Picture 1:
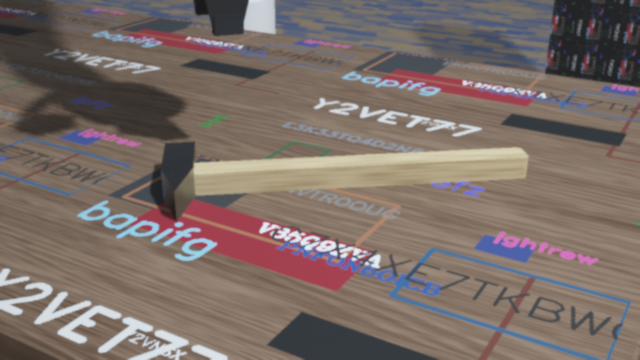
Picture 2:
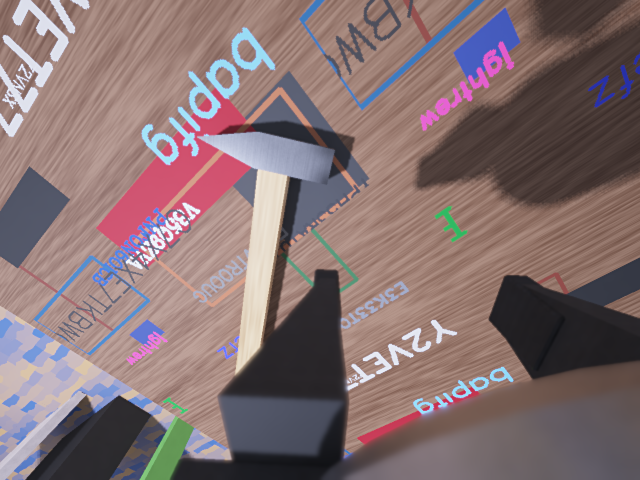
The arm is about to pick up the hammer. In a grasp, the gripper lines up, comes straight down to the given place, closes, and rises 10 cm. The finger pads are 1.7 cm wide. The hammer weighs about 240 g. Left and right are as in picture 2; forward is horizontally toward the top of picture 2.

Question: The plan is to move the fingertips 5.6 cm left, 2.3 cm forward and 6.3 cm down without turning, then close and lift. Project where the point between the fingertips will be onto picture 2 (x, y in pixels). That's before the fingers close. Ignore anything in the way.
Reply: (287, 195)

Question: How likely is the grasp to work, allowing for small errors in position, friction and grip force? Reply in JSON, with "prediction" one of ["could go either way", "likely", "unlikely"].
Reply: {"prediction": "unlikely"}

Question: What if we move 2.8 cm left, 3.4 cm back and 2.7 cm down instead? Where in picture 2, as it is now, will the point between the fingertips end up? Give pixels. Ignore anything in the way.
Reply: (334, 317)
